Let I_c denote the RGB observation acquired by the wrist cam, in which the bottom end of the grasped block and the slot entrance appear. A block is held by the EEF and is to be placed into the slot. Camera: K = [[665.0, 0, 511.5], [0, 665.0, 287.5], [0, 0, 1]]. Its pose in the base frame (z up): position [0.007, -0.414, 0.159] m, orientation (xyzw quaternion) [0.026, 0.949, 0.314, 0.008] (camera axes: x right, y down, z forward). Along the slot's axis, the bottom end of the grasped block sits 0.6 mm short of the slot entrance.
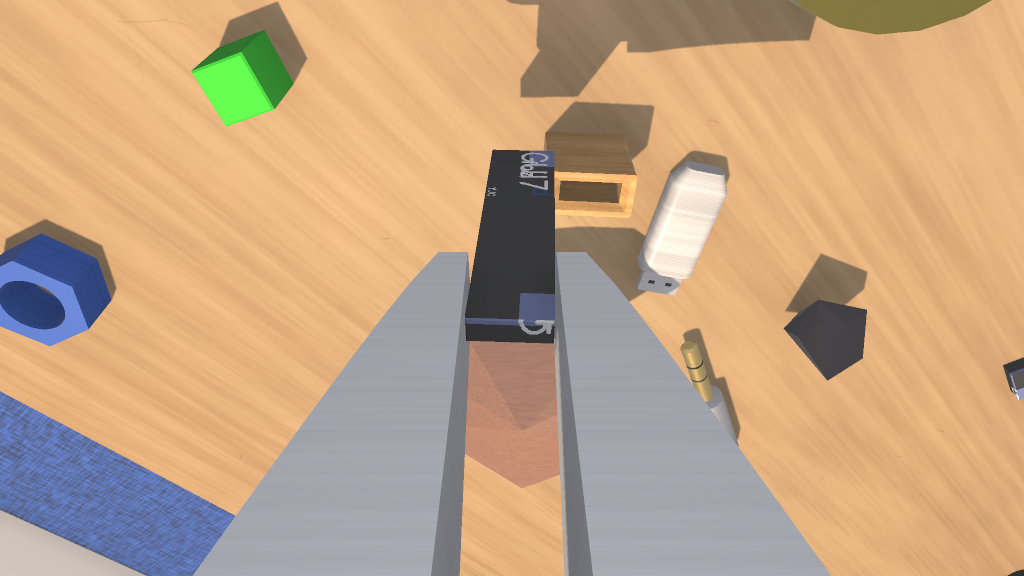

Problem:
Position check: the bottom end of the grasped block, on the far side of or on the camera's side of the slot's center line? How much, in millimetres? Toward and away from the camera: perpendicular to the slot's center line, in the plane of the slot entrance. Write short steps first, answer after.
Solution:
Tip at (523, 159), slot at (590, 195)
Gap along the axis ≈ 0.6 mm
Pushed straight in, it lands at (523, 158)
Its miss has a component of 45.3 px towards the camera
Scale that way ≈ 3.22 px/mm
Offset = 45.3 / 3.22 = 14.1 mm
So: 14.1 mm to the camera's side

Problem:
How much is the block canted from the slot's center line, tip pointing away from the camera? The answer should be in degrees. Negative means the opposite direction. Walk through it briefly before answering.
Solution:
Tip at (523, 159)
50 mm back along its center line: (514, 264)
If it were straight, that would be at (526, 263)
The difference has a component of 0.2 px away from the camera
At about 3.88 px/mm, that's 0.2 / 3.88 = 0.1 mm
Its rear end leans asin(0.1 / 50) = 0° that way
So: 0

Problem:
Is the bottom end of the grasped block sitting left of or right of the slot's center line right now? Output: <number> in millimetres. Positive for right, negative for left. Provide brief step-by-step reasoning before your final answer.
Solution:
Tip at (523, 159), slot at (590, 195)
Gap along the axis ≈ 0.6 mm
Pushed straight in, it lands at (523, 158)
Its miss has a component of 62.5 px left
Scale that way ≈ 3.6 px/mm
Offset = 62.5 / 3.6 = 17.4 mm
So: -17.4

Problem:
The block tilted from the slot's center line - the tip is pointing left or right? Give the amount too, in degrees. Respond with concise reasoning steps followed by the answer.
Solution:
Tip at (523, 159)
50 mm back along its center line: (514, 264)
If it were straight, that would be at (526, 263)
The difference has a component of 12.1 px left
At about 4.68 px/mm, that's 12.1 / 4.68 = 2.6 mm
Its rear end leans asin(2.6 / 50) = 3° that way, so its tip points right
So: 3° right

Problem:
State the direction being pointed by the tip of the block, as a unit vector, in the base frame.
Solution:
[-0.05, -0.01, -1.00]

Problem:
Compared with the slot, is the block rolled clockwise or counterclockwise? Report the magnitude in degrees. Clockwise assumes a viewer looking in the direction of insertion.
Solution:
3° counterclockwise

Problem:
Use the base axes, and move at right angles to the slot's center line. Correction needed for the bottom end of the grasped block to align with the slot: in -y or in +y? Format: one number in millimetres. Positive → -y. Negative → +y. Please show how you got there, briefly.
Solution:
Move right ≈ 17.4 mm, along [-1.00, -0.10, 0.00]
Move away from the camera ≈ 14.1 mm, along [-0.10, 1.00, 0.00]
y: 17.4 × -0.1 + 14.1 × 1.0 = 12.4 mm
So: -12.4

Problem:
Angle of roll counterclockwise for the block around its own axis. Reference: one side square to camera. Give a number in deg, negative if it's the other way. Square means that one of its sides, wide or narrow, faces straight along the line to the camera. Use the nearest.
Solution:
+4

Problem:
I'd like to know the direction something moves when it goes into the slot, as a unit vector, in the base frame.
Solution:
[0.00, 0.00, -1.00]
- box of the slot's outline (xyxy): [558, 183, 623, 206]
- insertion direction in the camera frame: [0.00, -0.60, 0.80]
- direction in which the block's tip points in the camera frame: [0.05, -0.60, 0.80]
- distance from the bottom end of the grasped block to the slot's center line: 22.4 mm
